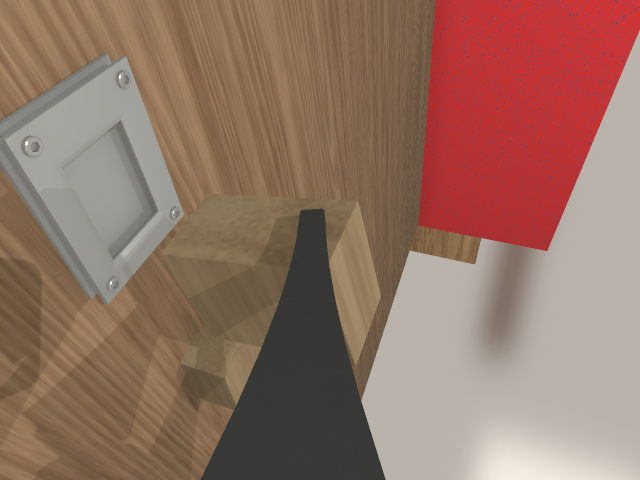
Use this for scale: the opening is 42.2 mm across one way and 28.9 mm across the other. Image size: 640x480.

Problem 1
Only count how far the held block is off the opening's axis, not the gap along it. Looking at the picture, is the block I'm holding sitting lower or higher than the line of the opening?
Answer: lower

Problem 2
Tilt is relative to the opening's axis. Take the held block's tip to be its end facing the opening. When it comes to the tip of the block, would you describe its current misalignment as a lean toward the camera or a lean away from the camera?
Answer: Away

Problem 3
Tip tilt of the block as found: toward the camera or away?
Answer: As found, the tip is tilted 8° away from the camera.

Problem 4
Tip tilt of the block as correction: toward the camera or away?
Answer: As correction, the tip should be tilted 8° toward the camera.

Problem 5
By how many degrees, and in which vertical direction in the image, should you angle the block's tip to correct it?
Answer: 6° up

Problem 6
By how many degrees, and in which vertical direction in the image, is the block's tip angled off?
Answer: 6° down

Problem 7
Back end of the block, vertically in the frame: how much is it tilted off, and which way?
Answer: 6°, up
